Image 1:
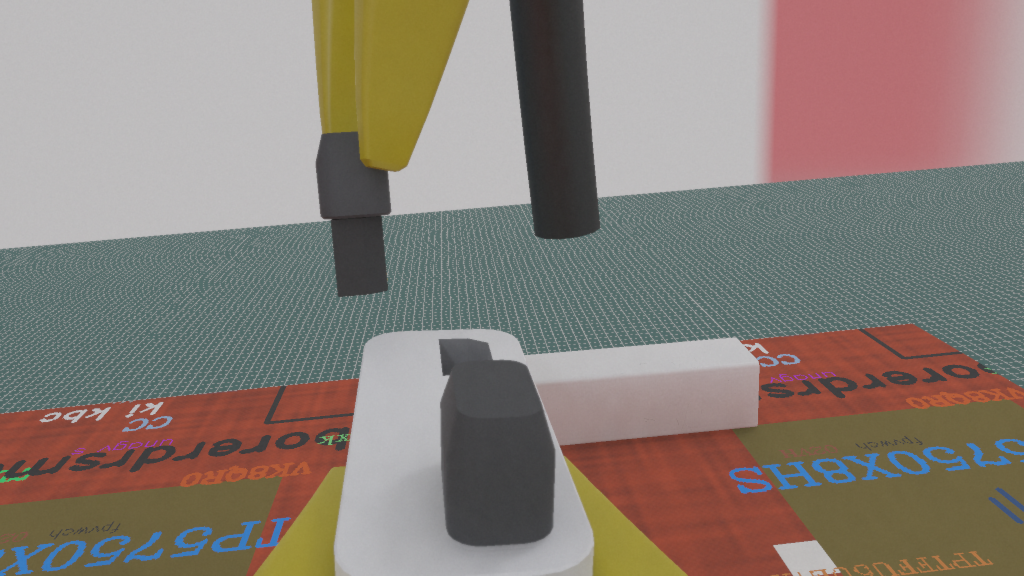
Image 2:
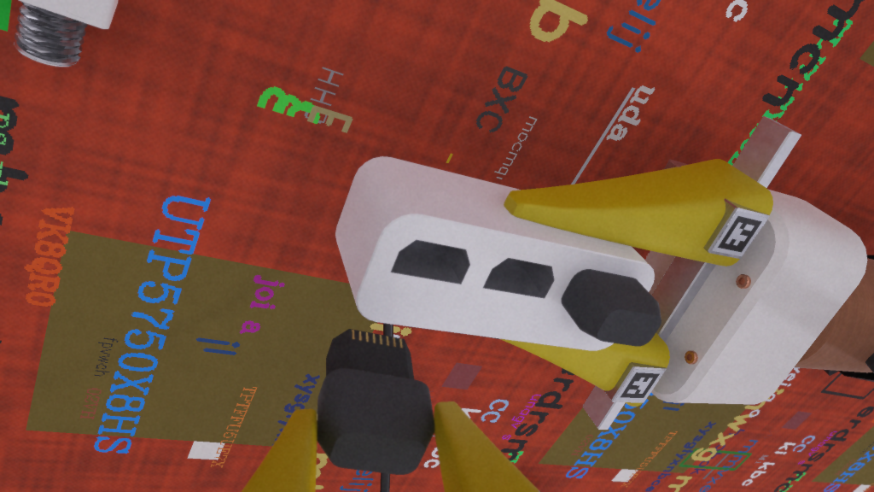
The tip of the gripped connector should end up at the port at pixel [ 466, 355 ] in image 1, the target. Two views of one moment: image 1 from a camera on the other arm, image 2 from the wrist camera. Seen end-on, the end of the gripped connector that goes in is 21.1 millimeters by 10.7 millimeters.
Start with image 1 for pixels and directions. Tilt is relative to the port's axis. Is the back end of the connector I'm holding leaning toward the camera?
No.
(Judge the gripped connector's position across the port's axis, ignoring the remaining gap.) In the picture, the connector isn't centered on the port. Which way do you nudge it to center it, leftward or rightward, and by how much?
Rightward, 22 mm
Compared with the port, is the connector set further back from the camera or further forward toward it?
Further back
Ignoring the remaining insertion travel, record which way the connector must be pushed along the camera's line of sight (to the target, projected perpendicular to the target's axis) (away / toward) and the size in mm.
Toward, 13 mm
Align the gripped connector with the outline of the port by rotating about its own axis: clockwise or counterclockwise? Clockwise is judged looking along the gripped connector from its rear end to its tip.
Clockwise
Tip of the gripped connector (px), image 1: (364, 288)
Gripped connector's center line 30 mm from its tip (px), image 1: (352, 155)
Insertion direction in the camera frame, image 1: [-0.01, 0.96, 0.28]
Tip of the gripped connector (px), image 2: (371, 348)
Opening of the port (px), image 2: (434, 261)
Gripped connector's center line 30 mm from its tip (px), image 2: (376, 438)
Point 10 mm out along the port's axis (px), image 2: (444, 282)
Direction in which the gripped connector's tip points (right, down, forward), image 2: [-0.13, -0.54, 0.83]
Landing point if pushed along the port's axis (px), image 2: (362, 320)
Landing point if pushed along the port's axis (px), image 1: (366, 337)
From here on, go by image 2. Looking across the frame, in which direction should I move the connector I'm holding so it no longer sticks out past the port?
To the right.
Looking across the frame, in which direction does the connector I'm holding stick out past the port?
To the left.
